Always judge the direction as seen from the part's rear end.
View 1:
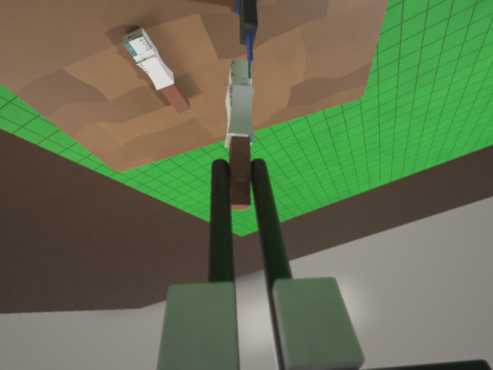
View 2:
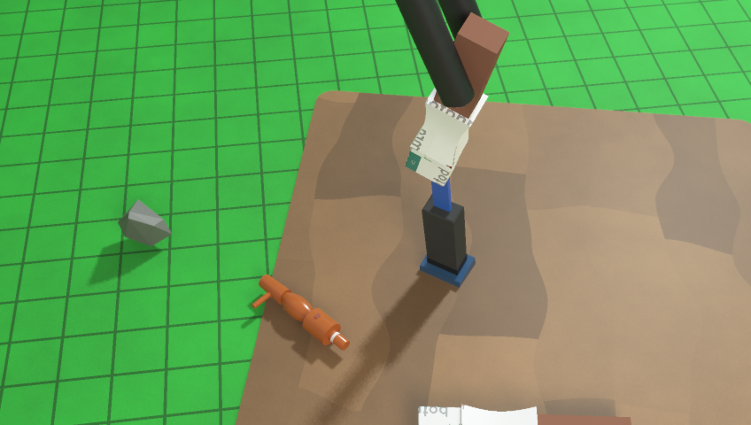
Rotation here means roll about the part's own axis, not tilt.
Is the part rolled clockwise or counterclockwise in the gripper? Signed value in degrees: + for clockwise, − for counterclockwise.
5
